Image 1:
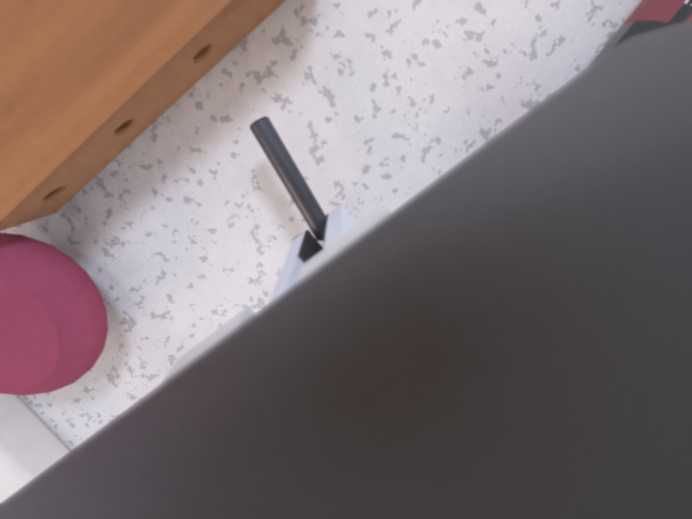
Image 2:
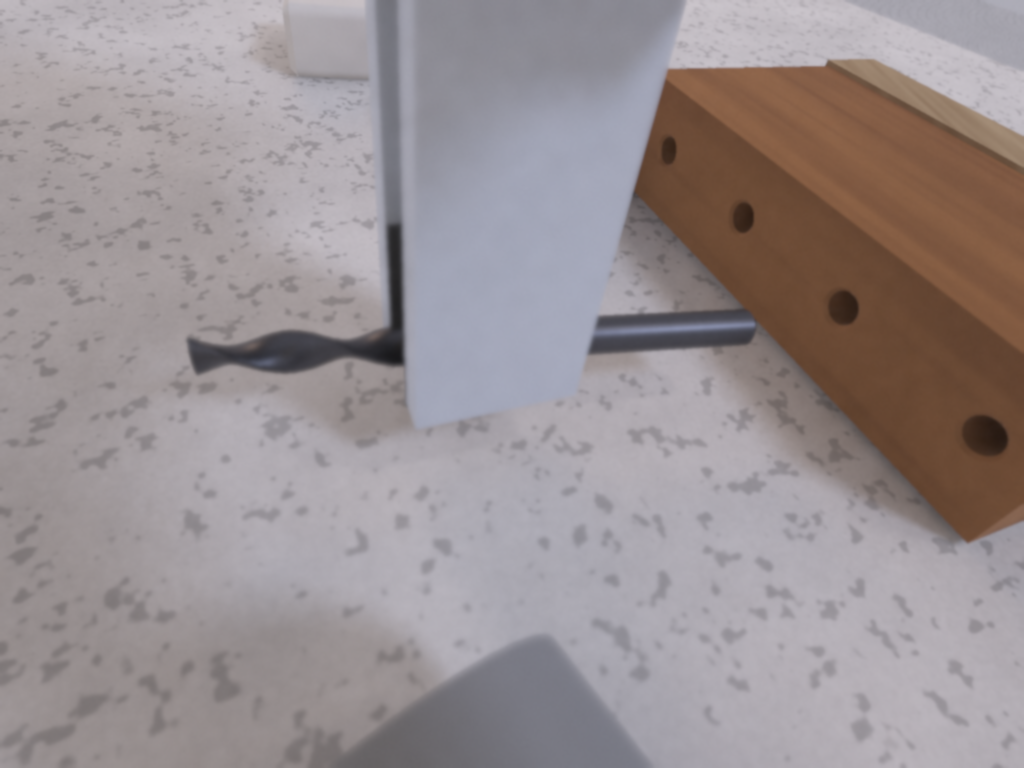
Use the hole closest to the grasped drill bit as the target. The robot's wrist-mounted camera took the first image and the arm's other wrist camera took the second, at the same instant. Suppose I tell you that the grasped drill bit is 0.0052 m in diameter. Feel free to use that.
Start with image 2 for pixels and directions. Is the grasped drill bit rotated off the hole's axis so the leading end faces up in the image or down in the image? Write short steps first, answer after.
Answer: Leading end at (746, 327)
50 mm back along its center line: (390, 346)
If it were straight, that would be at (400, 395)
The difference has a component of 51.8 px up in the image
At about 8.42 px/mm, that's 51.8 / 8.42 = 6.2 mm
Its tail end leans asin(6.2 / 50) = 7° that way, so its leading end points down in the image
Answer: Down
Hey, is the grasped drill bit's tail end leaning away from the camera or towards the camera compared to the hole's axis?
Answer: Away
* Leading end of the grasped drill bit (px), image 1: (257, 120)
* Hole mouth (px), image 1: (203, 53)
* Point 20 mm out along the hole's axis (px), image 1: (263, 127)
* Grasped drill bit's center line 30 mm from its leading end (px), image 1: (321, 228)
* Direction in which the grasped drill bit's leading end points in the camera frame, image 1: [-0.49, -0.83, -0.28]
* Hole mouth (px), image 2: (840, 308)
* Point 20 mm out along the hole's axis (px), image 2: (735, 329)
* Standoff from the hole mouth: 17.9 mm
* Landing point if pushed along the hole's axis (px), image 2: (840, 308)
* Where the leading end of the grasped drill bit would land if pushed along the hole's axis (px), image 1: (203, 53)
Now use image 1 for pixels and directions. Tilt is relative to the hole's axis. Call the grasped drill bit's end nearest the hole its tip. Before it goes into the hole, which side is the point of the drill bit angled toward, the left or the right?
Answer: It's angled toward the right.
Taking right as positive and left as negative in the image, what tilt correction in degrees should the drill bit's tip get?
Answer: -9°
